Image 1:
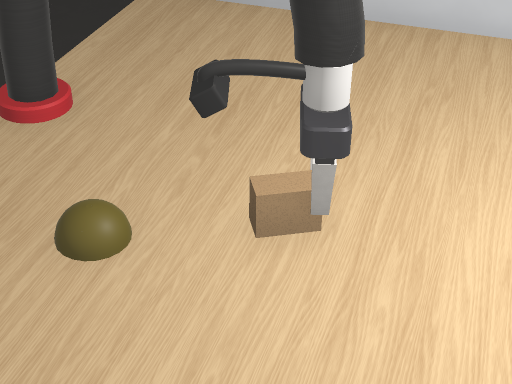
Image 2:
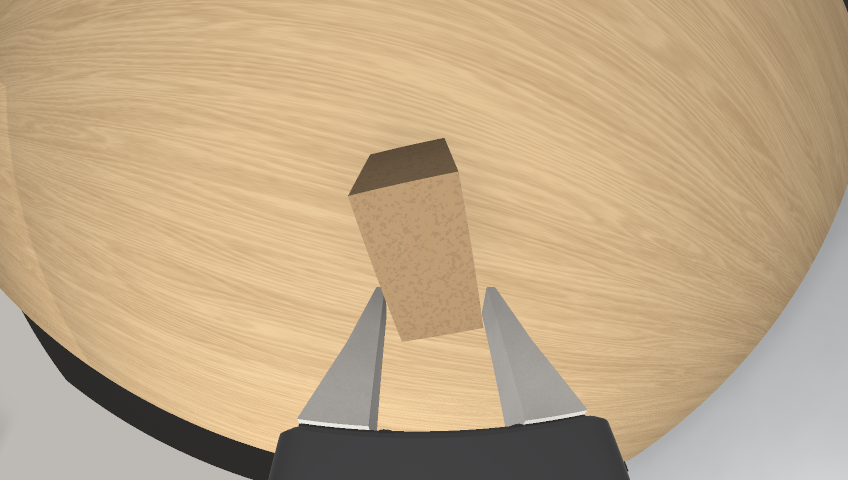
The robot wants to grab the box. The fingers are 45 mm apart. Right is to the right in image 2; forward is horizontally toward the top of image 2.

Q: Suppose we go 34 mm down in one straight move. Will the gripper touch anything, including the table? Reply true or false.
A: true
